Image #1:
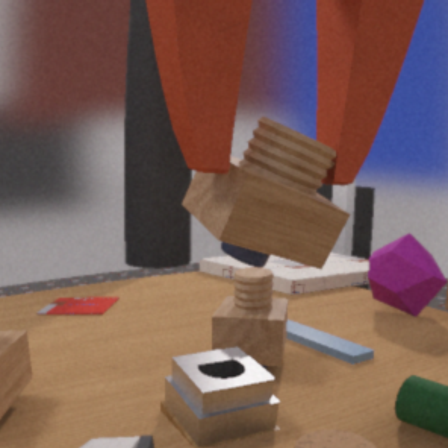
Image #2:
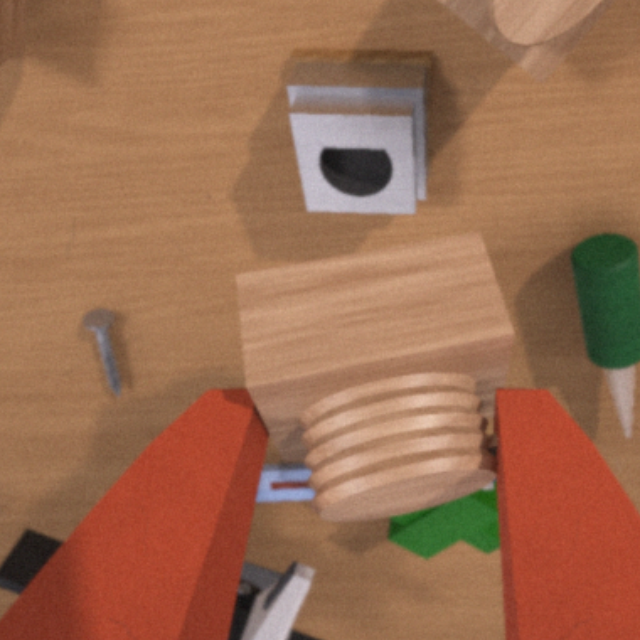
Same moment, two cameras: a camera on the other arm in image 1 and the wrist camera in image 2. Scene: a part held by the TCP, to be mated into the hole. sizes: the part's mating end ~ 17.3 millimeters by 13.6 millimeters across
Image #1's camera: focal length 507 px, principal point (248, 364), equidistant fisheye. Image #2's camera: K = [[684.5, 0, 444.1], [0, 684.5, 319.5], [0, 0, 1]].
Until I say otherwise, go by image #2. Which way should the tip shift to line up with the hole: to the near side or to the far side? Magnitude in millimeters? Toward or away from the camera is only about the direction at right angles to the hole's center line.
5.0 mm to the far side
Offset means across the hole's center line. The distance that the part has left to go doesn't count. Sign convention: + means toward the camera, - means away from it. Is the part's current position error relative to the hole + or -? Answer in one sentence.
The error is +.
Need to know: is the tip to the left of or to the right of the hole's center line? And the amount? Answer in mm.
5.8 mm right
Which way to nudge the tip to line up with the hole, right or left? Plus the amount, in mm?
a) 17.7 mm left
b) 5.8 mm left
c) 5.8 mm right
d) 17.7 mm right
b
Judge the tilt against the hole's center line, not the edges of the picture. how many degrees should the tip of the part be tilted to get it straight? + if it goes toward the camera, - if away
-6°
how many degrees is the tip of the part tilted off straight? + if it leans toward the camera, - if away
+6°
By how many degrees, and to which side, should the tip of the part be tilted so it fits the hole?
18° to the right
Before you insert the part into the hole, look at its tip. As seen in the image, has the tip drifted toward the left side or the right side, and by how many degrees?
The left side, 18 degrees
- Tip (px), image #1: (242, 256)
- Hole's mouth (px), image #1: (221, 367)
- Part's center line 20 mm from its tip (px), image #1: (266, 204)
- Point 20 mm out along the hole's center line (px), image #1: (225, 316)
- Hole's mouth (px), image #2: (356, 166)
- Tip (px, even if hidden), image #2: (361, 271)
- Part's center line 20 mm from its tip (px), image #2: (379, 357)
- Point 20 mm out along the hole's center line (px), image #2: (343, 219)
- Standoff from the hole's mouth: 40.3 mm
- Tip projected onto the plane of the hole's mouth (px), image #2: (383, 155)
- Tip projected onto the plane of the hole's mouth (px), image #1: (234, 360)
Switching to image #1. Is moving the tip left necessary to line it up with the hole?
Yes
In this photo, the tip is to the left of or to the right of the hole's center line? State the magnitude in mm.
4.4 mm right
